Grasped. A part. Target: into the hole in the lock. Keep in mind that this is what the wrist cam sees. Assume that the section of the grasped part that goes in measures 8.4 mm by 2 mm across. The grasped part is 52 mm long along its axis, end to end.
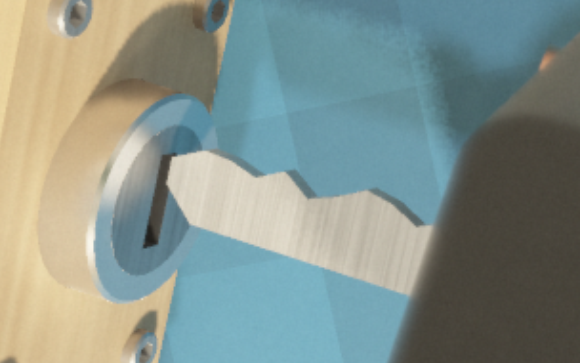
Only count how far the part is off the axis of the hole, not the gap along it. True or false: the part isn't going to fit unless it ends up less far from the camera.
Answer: False

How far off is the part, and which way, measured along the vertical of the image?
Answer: 3.1 mm toward the top

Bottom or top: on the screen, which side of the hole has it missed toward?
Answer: top

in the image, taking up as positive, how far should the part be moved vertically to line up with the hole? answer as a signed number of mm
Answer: -3.1 mm
